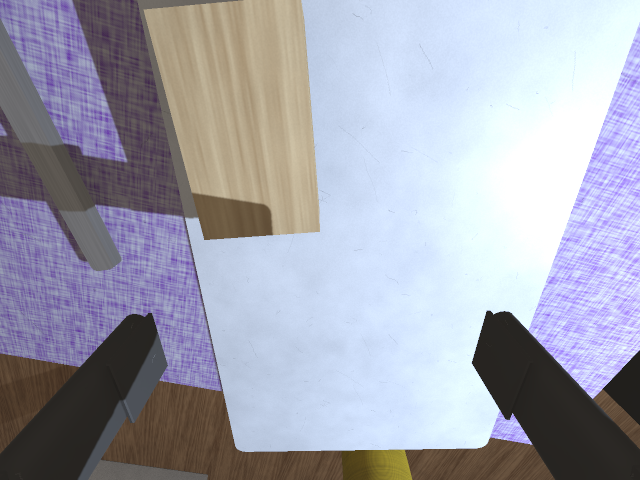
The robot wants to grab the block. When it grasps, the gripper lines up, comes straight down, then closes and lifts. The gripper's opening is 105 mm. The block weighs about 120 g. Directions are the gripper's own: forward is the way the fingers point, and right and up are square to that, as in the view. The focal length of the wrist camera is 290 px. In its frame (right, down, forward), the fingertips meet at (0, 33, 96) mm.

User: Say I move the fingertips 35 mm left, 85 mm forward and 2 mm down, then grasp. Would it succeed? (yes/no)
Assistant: no

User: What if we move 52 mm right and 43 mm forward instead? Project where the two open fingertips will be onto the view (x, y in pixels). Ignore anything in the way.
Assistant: (318, 272) and (544, 270)

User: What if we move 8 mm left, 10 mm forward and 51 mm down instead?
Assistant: (181, 414) and (422, 412)

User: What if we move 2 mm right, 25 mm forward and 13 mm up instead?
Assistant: (188, 268) and (457, 266)

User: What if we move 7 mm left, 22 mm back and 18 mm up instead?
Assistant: (68, 349) and (512, 345)

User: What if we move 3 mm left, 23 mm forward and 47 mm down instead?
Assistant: (201, 381) and (423, 379)

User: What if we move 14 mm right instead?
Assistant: (204, 339) and (521, 337)
